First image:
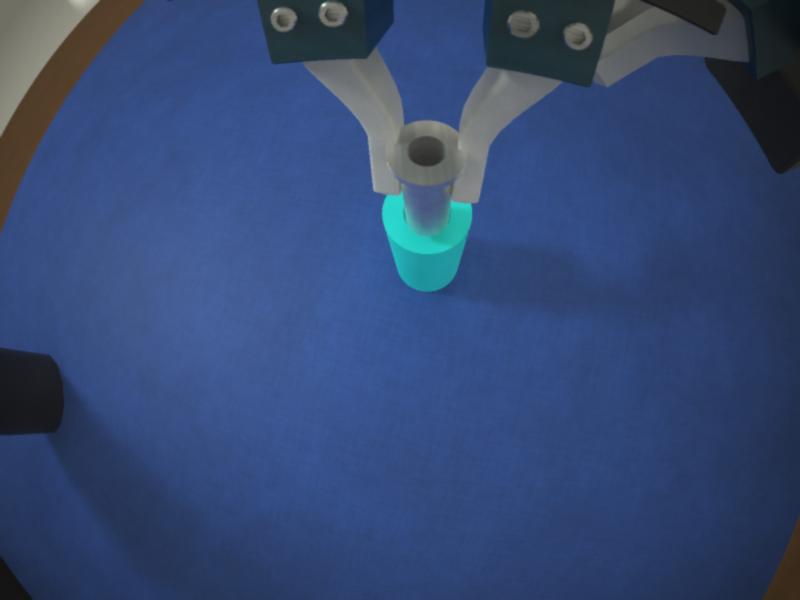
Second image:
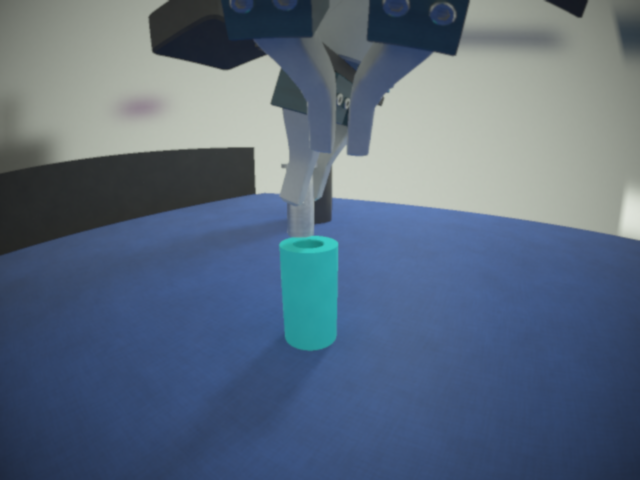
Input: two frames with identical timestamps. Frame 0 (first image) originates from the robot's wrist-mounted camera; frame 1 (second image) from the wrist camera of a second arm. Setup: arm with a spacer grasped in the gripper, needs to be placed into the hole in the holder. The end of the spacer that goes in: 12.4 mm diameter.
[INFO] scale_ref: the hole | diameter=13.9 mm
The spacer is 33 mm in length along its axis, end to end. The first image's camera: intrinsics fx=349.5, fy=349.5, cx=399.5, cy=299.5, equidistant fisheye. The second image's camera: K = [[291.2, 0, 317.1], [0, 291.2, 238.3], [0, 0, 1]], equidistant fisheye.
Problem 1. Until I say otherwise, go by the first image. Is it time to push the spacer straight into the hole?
No. Move the spacer 3.8 mm away from the camera. Then guide it straight in.

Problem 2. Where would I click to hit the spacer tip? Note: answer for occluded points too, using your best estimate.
(427, 216)

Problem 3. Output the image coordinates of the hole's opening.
(427, 211)

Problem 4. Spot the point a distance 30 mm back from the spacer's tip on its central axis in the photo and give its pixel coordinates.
(426, 159)

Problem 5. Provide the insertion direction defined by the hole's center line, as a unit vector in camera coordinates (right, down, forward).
[0.07, 0.19, 0.98]

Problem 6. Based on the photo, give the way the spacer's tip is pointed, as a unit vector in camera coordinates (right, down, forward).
[0.07, 0.19, 0.98]

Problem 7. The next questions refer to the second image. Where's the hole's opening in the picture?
(308, 243)

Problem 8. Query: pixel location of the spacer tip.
(301, 234)

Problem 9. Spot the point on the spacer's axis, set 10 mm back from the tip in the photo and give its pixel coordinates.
(300, 213)

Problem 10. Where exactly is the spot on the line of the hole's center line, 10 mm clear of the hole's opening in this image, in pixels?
(308, 222)

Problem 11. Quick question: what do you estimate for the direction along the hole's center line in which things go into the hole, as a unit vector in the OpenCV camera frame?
[0.01, 0.96, 0.28]

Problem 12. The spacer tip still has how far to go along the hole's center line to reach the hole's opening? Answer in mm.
4.4 mm

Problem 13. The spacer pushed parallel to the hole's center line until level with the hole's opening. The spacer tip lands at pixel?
(301, 243)

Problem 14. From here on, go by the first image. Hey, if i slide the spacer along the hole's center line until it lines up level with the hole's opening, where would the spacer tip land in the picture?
(427, 222)
